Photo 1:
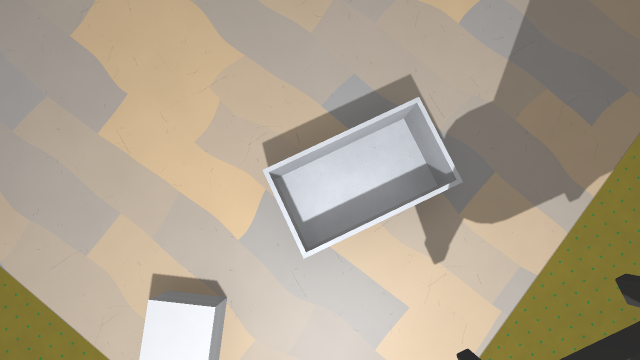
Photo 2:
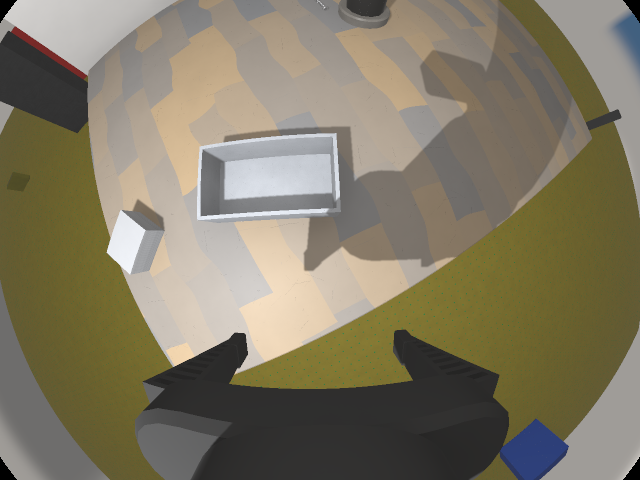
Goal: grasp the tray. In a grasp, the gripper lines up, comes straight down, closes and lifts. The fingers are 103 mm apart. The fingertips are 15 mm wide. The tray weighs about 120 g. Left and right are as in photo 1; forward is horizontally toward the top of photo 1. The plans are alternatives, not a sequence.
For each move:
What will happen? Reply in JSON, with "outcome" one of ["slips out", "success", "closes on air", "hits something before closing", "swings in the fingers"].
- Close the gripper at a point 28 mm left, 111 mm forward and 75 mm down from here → {"outcome": "closes on air"}
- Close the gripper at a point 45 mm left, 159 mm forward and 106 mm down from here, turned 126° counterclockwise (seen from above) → {"outcome": "slips out"}
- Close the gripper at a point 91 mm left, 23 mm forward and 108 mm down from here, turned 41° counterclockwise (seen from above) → {"outcome": "hits something before closing"}
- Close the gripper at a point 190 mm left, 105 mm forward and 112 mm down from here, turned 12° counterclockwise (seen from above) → {"outcome": "hits something before closing"}
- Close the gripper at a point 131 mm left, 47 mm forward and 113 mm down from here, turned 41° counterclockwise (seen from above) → {"outcome": "success"}
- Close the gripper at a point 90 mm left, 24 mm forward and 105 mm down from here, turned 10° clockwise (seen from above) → {"outcome": "closes on air"}
